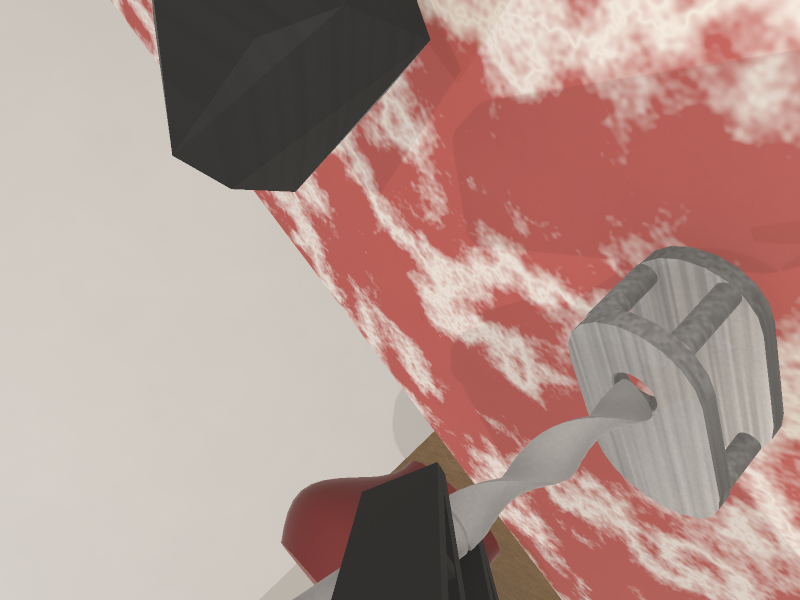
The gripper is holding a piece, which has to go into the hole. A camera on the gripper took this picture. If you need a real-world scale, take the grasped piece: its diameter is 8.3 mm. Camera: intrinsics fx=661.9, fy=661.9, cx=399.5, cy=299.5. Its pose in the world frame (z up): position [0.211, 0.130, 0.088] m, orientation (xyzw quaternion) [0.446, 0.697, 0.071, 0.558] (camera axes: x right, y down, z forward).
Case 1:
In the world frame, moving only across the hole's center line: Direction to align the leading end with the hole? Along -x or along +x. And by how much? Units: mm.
+x, 0.8 mm
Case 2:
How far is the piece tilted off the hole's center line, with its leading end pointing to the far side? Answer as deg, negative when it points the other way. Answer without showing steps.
+11
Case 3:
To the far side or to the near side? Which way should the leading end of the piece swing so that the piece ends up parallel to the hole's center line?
Near side
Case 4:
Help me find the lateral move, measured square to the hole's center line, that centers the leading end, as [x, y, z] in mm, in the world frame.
[0.8, -1.1, 0.0]
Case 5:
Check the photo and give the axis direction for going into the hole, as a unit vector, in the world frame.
[0.00, 0.00, -1.00]
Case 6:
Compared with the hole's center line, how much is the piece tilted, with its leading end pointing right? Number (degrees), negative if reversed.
+10
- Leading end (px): (636,398)
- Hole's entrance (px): (633,392)
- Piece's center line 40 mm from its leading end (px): (467,516)
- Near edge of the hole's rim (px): (641,383)
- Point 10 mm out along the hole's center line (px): (600,429)
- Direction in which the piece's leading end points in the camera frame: [0.80, -0.38, 0.46]
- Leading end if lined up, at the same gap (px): (630,396)
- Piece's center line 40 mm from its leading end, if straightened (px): (487,565)
